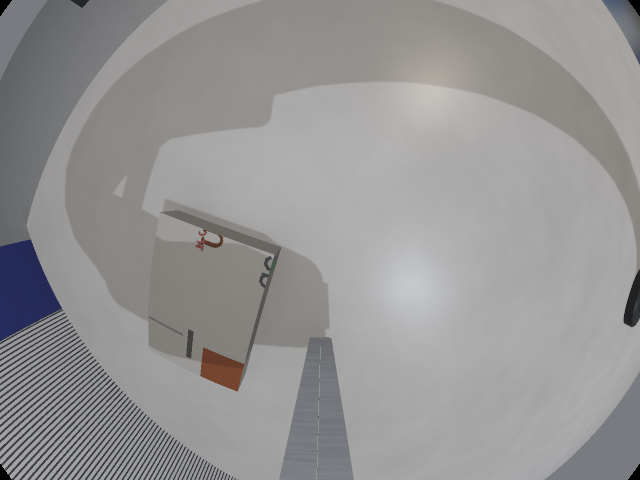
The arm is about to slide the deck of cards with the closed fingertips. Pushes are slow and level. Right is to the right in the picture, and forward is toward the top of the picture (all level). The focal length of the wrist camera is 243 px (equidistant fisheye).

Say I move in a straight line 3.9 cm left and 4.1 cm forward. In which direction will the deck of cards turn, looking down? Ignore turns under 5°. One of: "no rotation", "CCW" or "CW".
CCW
